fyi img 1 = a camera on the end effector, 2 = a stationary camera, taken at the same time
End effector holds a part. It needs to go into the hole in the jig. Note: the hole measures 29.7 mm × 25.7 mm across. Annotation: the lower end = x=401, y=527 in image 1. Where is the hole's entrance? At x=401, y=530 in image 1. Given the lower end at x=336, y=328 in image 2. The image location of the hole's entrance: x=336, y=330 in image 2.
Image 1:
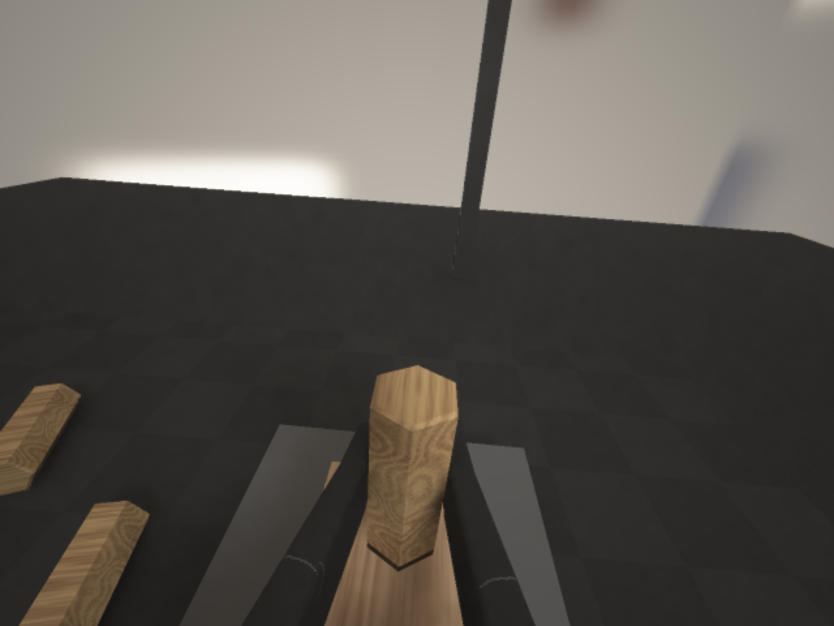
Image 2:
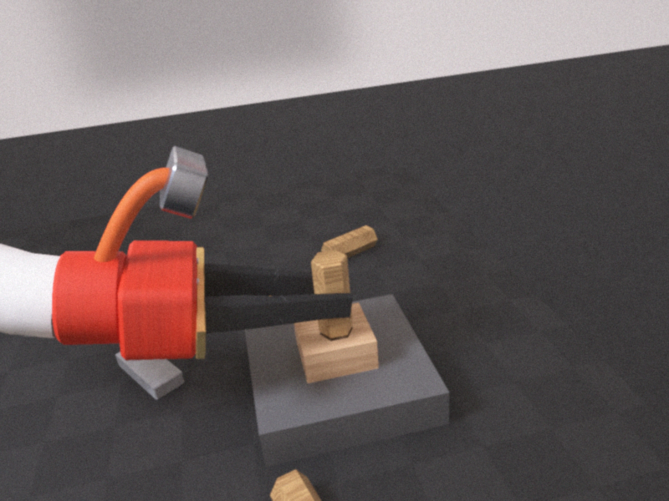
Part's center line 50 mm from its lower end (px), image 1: x=410, y=438
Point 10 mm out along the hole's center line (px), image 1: x=403, y=515
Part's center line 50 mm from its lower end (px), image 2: x=331, y=279
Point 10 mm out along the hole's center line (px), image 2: x=335, y=321
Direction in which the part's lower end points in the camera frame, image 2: [0.08, 0.87, 0.48]
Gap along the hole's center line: 2 mm
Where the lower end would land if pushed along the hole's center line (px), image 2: x=336, y=330
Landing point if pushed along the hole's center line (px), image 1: x=401, y=531
